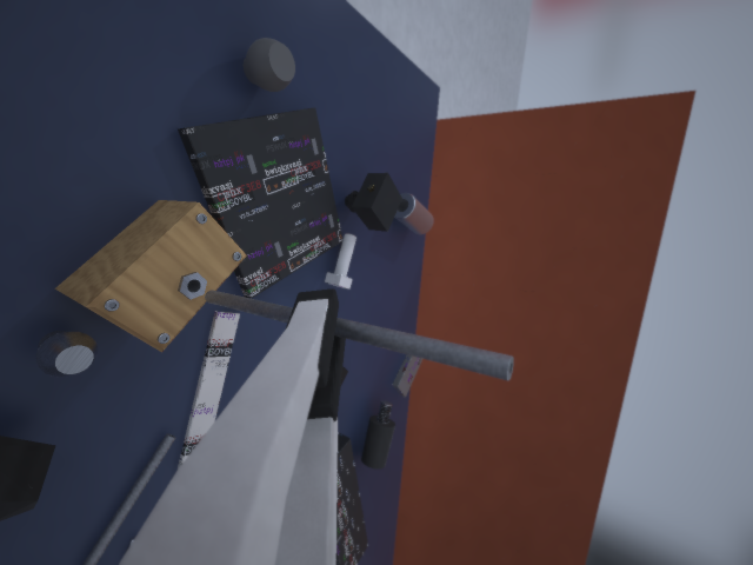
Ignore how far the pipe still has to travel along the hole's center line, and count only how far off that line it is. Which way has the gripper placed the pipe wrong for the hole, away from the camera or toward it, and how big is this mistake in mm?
Away from the camera, 3.0 mm.

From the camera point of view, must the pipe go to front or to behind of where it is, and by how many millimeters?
To front, 3.0 mm

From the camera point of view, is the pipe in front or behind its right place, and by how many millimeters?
Behind, 3.0 mm

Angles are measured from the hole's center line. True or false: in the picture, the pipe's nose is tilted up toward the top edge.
False

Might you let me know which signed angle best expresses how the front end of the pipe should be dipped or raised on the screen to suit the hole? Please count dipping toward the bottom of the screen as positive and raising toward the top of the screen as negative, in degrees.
-2.9°

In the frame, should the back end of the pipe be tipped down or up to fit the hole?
down

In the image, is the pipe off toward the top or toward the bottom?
Bottom
